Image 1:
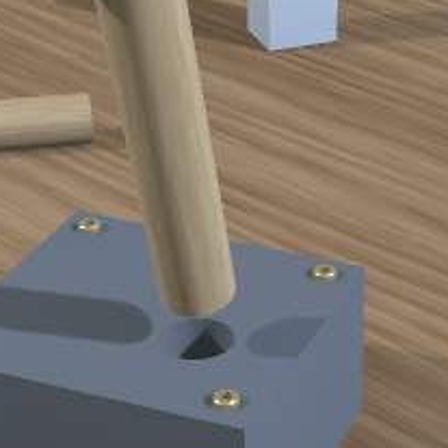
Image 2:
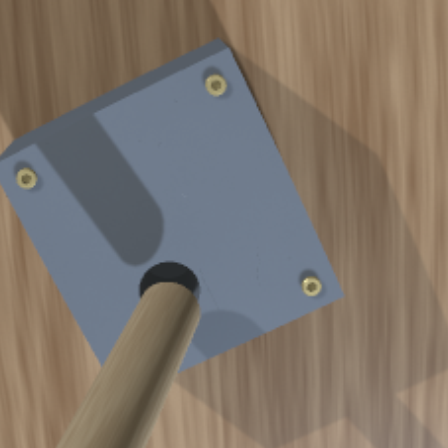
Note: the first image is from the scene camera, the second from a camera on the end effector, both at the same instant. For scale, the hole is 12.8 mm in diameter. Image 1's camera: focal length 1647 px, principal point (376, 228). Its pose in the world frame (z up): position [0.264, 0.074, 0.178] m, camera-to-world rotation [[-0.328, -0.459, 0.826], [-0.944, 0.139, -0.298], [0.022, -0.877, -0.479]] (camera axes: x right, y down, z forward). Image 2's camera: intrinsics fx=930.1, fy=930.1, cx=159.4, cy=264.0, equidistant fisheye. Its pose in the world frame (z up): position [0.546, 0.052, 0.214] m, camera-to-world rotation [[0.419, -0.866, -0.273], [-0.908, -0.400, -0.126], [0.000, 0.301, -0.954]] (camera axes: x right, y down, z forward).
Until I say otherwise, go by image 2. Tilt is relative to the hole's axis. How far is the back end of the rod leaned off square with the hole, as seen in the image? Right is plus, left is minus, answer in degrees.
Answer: -13°
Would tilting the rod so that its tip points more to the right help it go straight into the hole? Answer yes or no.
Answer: no
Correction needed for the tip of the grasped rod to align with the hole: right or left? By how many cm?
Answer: 0.00 cm
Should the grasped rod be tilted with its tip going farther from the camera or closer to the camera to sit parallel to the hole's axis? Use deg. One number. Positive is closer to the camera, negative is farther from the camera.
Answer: -6
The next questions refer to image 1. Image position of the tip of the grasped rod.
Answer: (197, 290)
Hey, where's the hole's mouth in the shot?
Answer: (196, 338)
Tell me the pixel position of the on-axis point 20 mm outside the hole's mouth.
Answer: (192, 232)
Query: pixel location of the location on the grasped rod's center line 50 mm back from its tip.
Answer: (148, 39)
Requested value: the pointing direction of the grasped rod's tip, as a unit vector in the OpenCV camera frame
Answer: [0.07, 0.74, 0.67]
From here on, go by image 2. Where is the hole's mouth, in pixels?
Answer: (169, 290)
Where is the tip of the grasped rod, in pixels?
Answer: (170, 310)
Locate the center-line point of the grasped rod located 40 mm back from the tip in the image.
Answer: (116, 419)
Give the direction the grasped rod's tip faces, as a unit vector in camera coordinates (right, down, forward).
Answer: [0.23, -0.40, 0.89]
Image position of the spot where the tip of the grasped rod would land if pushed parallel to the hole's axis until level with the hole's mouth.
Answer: (169, 294)
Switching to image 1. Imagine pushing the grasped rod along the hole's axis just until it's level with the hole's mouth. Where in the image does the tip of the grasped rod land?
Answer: (199, 340)
